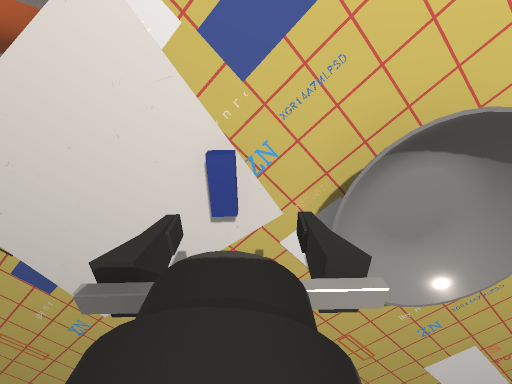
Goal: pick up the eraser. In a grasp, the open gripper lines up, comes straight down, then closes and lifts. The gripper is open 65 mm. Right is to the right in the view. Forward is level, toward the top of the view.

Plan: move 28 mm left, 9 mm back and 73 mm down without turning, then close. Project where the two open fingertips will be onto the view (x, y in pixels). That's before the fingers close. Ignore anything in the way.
(175, 187) and (250, 185)

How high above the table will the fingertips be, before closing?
6 mm

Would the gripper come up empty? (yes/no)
no
